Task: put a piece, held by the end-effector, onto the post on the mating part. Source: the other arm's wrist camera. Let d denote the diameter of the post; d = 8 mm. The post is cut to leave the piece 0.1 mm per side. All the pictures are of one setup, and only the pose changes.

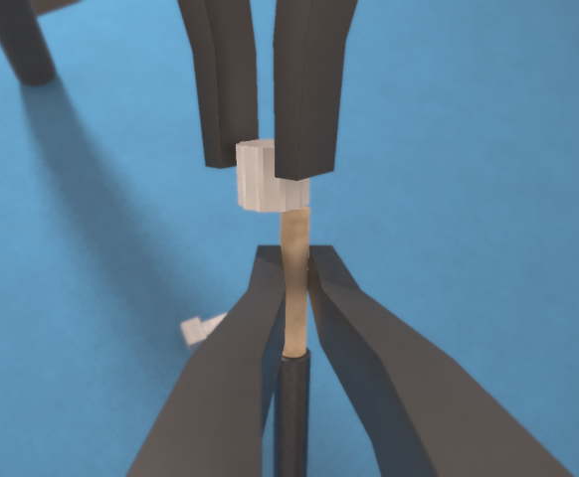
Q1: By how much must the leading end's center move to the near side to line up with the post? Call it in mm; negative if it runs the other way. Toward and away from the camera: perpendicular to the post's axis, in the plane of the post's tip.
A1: -7.0
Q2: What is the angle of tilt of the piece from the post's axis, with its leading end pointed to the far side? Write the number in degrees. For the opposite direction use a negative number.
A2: 4.9
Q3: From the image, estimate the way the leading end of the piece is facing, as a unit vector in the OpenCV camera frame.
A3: [0.03, 0.94, 0.33]

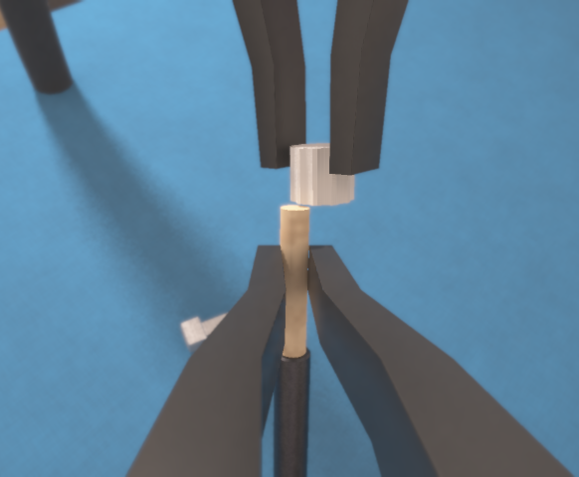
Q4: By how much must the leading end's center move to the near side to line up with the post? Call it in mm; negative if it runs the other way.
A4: 7.5
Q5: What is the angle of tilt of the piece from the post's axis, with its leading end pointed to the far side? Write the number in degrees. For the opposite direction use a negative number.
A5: 2.4
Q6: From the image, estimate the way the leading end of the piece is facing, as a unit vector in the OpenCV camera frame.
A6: [0.04, 0.96, 0.29]

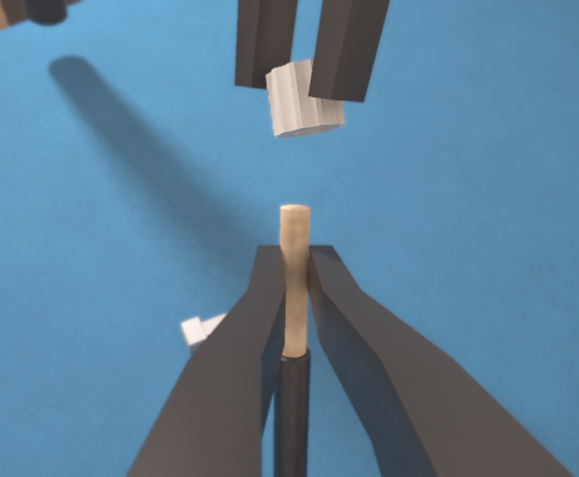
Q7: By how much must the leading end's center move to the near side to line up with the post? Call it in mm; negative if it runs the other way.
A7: -2.7
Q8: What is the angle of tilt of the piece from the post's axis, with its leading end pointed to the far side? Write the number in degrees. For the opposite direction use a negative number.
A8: -6.9
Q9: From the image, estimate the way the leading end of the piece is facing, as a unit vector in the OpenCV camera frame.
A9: [0.15, 0.98, 0.12]

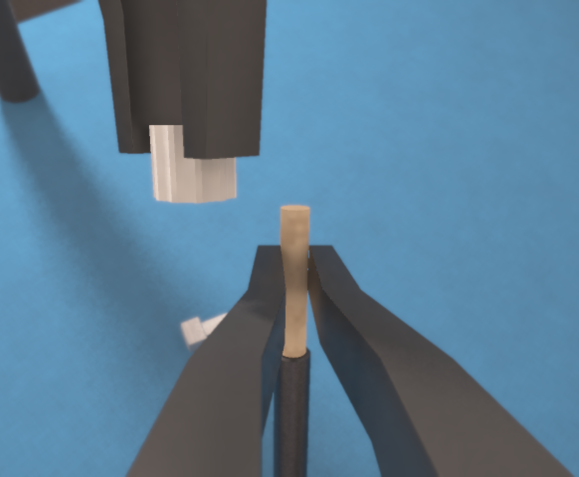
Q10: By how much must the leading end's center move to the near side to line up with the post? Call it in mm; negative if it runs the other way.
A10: -21.1
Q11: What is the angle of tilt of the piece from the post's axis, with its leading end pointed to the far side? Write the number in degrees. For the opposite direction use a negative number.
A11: 0.0
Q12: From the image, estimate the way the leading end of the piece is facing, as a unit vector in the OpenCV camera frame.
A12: [0.00, 0.97, 0.25]
